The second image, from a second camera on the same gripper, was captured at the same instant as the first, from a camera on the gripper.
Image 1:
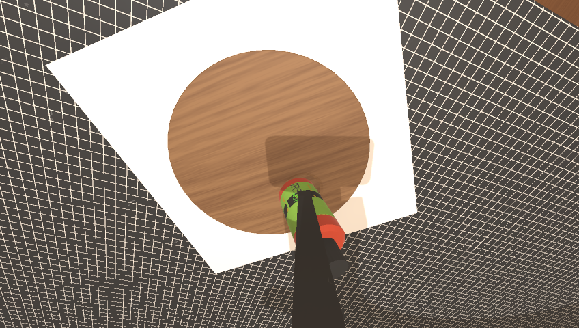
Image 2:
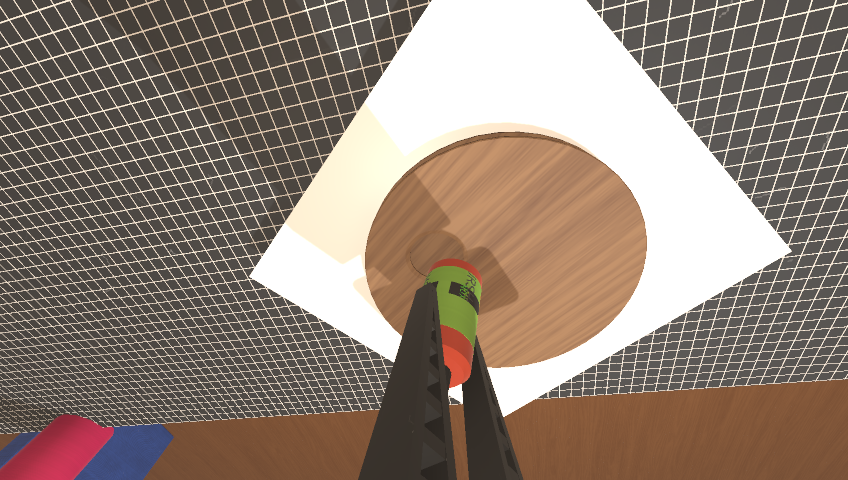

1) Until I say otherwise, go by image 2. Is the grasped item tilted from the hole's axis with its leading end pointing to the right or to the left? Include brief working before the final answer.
Leading end at (455,277)
30 mm back along its center line: (442,332)
If it were straight, that would be at (456,327)
The difference has a component of 14.5 px to the left
At about 2.83 px/mm, that's 14.5 / 2.83 = 5.1 mm
Its tail end leans asin(5.1 / 30) = 10° that way, so its leading end points to the right
Answer: Right

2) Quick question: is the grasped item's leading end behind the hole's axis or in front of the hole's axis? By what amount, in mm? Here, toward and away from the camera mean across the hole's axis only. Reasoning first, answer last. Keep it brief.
Image 2: leading end at (455,277), hole at (436,257)
Image 1: leading end at (296,192), hole at (302,190)
Let g be the gap along the axis, d the offset away from image 2's camera, and s the offset to the right in image 2
s ≈ 8.4 mm
In image 2 it looks 7.9 mm out along the axis: 0.54 g + 0.84 d - 0.04 s = 7.9
In image 1 it looks 0.2 mm out along the axis: 0.57 g - 0.62 d - 0.54 s = 0.2
Solving: g = 11.2 mm, d = 2.6 mm
Answer: 2.6 mm behind

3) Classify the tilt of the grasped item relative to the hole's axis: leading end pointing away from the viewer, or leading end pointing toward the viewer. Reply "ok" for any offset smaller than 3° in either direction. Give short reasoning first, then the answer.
If it were straight, the grasped item would be seen about 36° from end-on
It's seen about 42° from end-on
Its tail end leans 42 - 36 = 6° away from the viewer, so its leading end points toward the viewer
Answer: Toward
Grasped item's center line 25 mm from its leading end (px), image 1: (309,217)
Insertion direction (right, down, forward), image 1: [-0.06, -0.46, 0.89]
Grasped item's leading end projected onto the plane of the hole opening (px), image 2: (454,263)
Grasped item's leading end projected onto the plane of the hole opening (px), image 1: (294,182)
